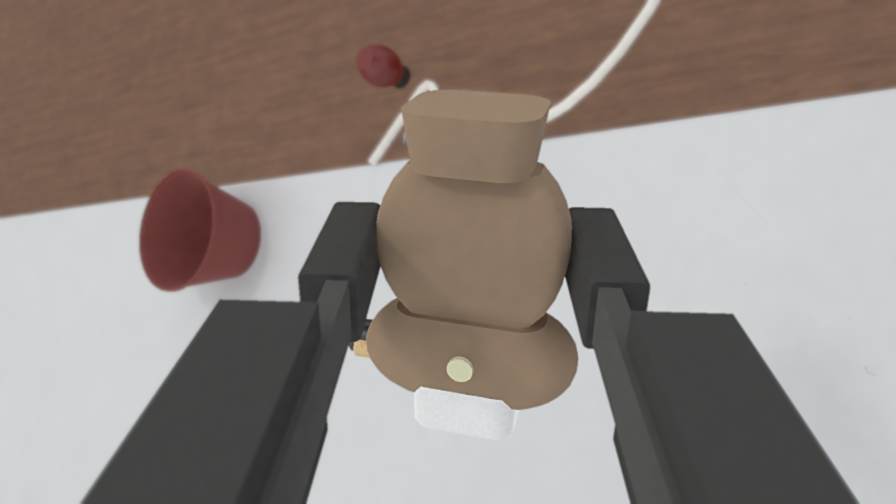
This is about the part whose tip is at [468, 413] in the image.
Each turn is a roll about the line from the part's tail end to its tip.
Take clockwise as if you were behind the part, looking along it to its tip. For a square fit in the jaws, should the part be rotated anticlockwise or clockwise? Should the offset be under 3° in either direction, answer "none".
anticlockwise
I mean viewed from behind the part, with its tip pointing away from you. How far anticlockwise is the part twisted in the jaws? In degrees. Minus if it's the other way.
-13
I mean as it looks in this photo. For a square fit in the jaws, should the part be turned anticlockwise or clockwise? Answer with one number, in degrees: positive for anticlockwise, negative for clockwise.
13
